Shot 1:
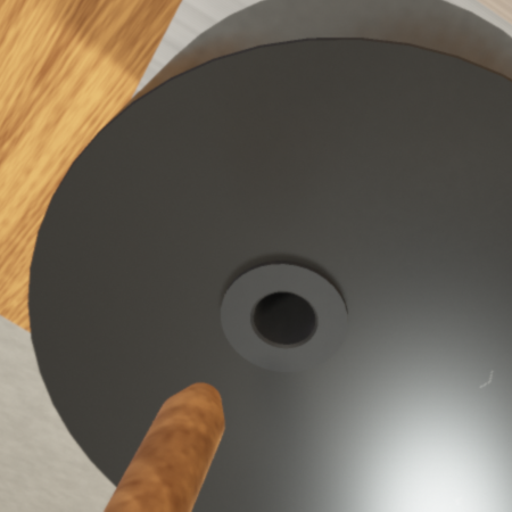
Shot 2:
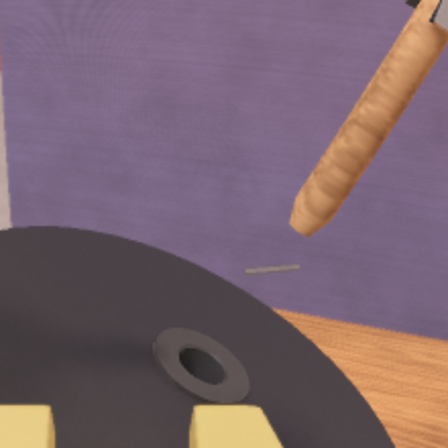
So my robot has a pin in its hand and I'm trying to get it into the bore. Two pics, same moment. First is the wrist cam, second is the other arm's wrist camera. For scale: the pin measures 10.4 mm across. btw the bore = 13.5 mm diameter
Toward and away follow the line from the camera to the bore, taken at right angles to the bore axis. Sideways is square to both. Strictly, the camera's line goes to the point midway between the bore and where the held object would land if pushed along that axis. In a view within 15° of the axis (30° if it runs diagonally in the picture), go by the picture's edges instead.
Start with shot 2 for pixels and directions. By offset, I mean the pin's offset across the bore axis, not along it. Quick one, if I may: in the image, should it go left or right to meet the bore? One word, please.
left
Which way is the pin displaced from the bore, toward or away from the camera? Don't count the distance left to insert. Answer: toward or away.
away
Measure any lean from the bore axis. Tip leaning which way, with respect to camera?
Toward the camera.
